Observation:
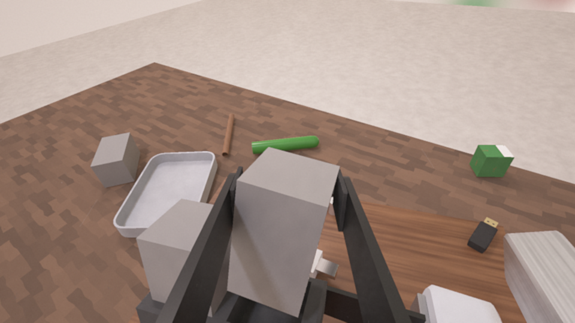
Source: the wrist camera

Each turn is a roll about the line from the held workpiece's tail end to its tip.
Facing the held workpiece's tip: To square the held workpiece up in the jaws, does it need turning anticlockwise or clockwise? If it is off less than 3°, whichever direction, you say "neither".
clockwise
